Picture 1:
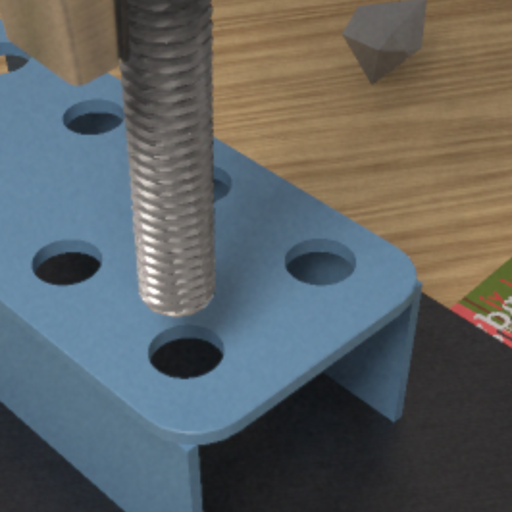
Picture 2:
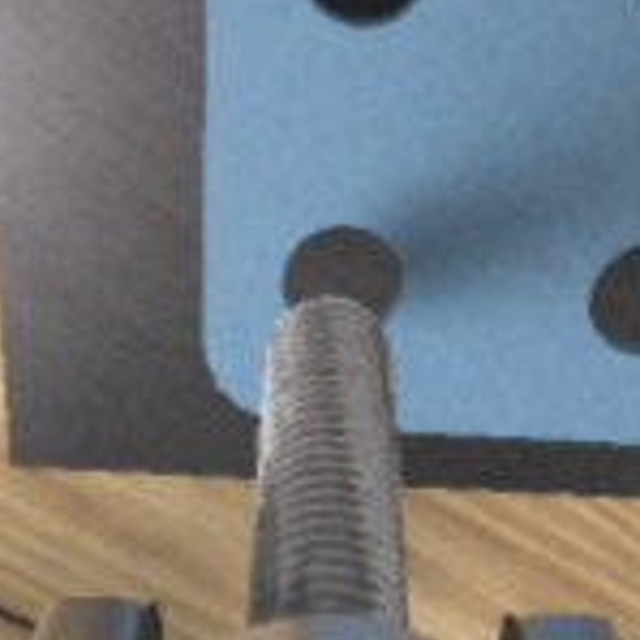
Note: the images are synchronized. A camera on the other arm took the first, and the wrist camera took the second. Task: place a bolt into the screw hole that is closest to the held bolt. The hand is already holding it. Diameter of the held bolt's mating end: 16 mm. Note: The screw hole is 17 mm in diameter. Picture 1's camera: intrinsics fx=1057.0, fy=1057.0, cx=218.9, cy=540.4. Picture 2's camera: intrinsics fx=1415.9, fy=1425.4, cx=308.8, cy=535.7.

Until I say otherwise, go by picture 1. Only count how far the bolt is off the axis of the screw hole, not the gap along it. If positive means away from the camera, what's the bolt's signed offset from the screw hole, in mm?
-1.9 mm
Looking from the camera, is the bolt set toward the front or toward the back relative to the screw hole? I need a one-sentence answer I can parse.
It is set toward the front.
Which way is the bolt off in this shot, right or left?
It's off to the left.
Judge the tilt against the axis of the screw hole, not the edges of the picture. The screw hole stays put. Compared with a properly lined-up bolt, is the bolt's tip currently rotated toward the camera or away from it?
The tip is rotated 2° away from the camera.
